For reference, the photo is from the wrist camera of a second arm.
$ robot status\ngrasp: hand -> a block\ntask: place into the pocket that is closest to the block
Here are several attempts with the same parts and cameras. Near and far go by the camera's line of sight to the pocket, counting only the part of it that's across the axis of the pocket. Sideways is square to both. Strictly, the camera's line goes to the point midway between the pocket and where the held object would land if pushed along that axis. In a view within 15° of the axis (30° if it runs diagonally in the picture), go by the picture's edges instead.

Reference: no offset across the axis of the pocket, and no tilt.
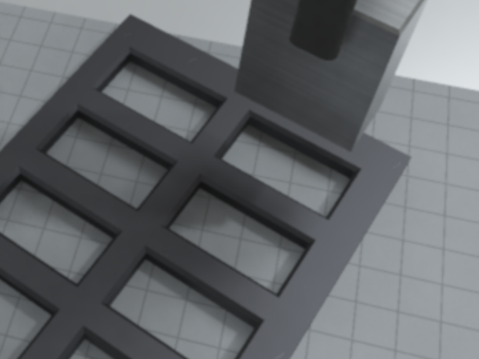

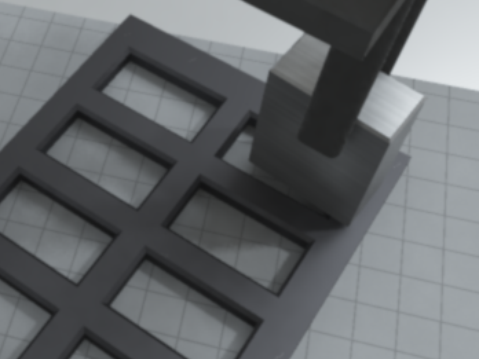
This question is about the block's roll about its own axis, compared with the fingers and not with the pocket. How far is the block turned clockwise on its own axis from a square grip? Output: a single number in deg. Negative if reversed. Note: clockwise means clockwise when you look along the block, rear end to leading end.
5
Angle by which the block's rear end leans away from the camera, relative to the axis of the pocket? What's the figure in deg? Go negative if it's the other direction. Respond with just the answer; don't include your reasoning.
-2
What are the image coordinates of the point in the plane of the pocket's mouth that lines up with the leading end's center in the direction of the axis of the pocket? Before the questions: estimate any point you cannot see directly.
(312, 175)
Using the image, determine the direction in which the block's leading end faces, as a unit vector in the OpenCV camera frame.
[0.04, 0.54, 0.84]

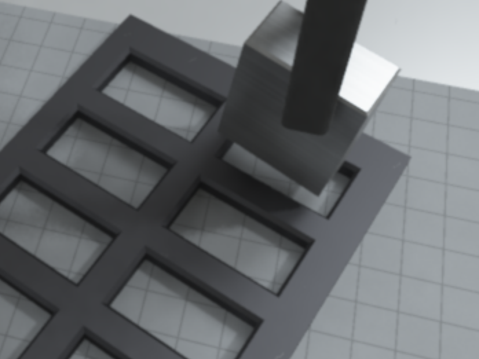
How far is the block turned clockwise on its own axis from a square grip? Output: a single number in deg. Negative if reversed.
20
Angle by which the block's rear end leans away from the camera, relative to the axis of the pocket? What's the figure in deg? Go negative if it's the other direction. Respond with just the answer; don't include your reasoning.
-4
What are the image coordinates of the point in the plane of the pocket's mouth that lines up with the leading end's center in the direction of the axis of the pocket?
(277, 157)
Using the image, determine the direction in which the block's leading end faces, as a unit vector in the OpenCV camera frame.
[-0.02, 0.49, 0.87]
